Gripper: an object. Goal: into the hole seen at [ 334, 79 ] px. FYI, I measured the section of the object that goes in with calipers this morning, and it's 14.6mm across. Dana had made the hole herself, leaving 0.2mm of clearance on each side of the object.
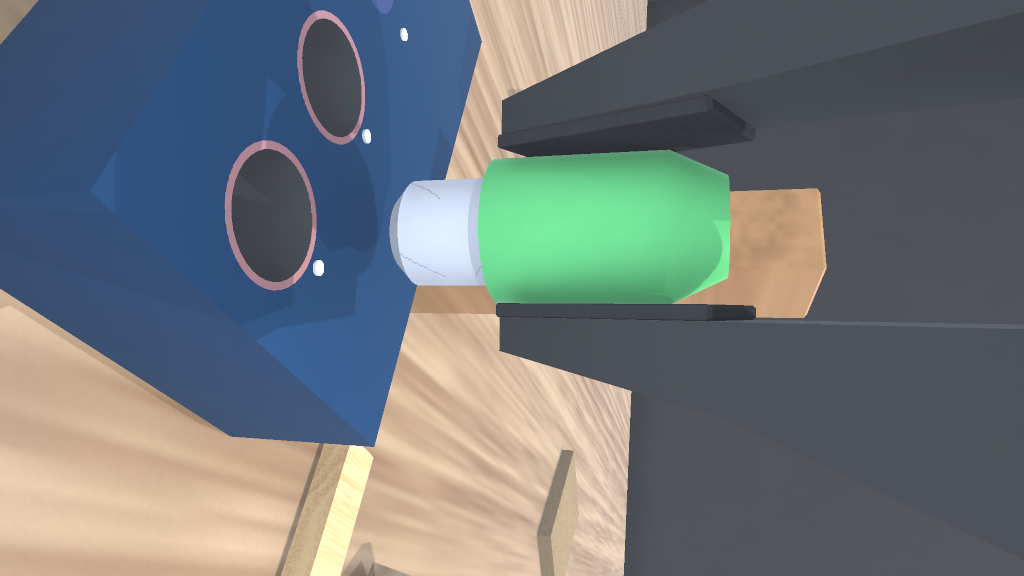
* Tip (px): (405, 233)
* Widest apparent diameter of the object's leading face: 72 px
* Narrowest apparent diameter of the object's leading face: 30 px
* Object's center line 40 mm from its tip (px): (700, 227)
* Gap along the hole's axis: 6.7 mm
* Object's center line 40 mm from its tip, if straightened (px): (700, 227)
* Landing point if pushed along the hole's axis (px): (362, 234)
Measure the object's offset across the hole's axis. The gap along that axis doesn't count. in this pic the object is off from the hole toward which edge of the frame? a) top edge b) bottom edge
b
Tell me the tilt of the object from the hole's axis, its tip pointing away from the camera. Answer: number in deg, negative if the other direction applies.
0
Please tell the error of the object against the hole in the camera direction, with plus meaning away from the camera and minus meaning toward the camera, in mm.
+3.5 mm
